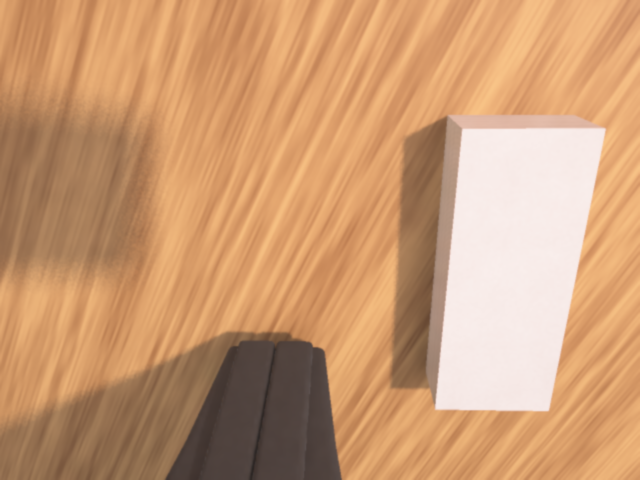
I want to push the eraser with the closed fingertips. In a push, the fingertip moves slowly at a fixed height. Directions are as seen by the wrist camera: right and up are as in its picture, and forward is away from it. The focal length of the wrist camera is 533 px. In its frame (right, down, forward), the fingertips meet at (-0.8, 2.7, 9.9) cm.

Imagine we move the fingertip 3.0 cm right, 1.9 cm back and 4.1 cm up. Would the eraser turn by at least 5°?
Yes.

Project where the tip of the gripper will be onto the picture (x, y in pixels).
(466, 144)

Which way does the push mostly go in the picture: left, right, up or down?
up

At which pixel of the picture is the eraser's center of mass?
(500, 270)

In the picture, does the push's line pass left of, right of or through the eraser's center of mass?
Left of it
